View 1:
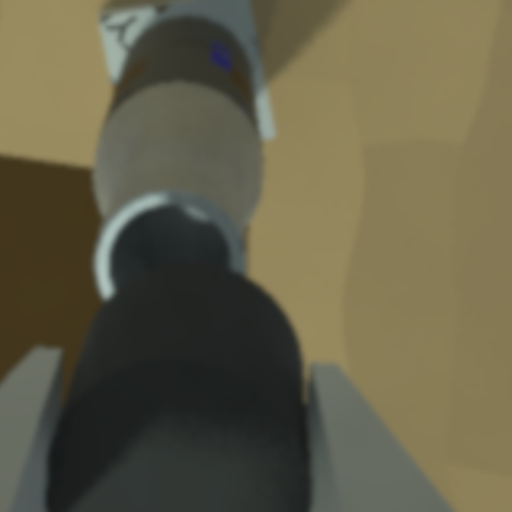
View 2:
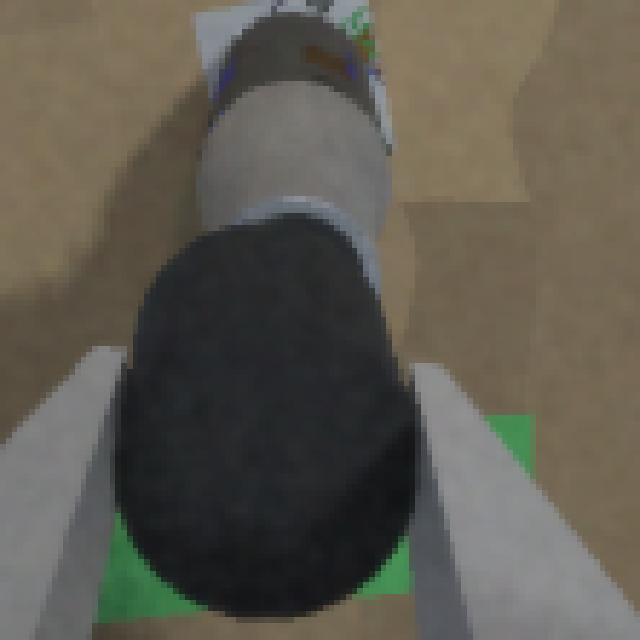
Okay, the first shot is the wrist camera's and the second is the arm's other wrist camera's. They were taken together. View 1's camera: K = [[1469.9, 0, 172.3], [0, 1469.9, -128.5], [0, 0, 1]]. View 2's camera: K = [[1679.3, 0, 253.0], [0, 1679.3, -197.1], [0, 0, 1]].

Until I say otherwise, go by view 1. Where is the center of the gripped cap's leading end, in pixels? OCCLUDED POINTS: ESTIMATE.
[192, 370]
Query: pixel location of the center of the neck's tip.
[170, 265]
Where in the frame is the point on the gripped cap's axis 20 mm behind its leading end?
[179, 465]
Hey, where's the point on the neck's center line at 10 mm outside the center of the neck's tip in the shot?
[167, 296]
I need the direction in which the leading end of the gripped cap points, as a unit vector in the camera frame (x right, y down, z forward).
[0.06, -0.06, 1.00]
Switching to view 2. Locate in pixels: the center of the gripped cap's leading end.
[261, 347]
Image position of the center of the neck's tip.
[294, 283]
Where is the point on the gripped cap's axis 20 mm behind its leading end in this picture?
[265, 444]
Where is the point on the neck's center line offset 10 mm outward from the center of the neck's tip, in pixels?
[294, 317]
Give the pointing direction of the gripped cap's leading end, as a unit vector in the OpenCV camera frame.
[-0.01, -0.03, 1.00]
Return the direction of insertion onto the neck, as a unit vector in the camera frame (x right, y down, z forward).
[0.02, -0.02, 1.00]
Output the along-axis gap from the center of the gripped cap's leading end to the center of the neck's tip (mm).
24.2 mm
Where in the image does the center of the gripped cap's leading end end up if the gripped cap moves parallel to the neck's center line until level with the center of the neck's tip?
[265, 262]
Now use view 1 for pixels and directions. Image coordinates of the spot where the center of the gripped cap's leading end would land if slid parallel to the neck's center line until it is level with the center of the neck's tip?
[195, 283]
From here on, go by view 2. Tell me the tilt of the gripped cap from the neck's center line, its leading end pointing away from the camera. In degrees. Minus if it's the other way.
0
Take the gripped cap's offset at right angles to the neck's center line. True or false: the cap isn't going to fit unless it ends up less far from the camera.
False
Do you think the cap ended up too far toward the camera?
Yes
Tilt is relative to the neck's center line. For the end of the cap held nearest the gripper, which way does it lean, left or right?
right
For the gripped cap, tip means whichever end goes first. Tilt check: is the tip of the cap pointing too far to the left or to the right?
left
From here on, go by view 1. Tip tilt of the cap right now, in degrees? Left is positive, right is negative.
-2°
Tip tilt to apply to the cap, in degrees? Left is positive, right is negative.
+2°
